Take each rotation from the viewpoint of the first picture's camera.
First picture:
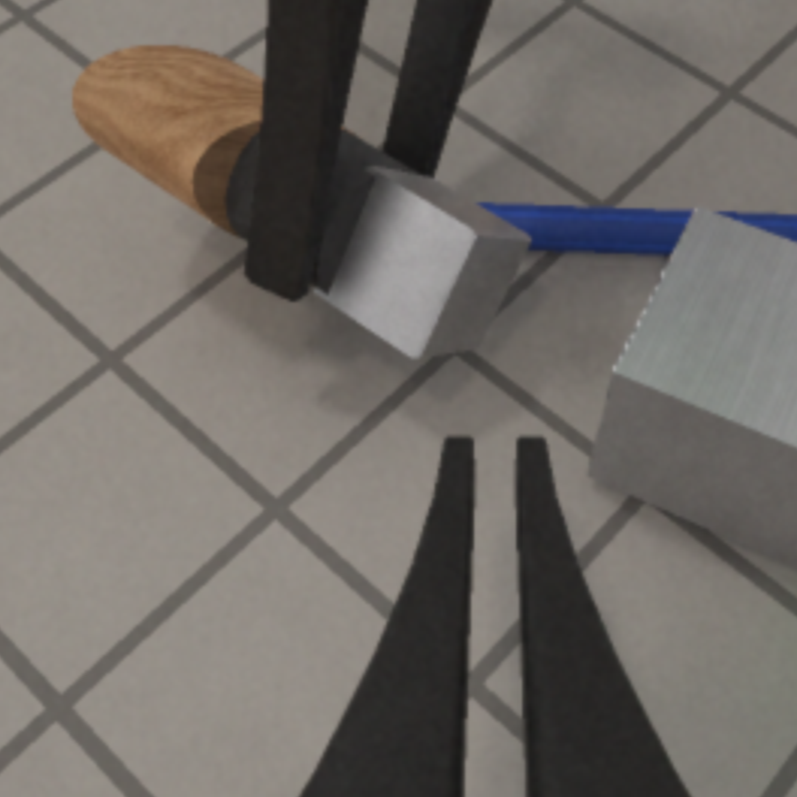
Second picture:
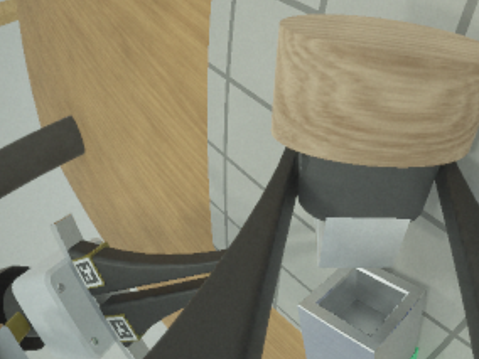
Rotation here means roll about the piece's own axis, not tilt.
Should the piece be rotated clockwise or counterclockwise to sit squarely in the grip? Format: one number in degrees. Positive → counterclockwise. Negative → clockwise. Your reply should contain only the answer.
9
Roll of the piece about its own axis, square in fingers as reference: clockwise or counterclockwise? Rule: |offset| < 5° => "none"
Clockwise
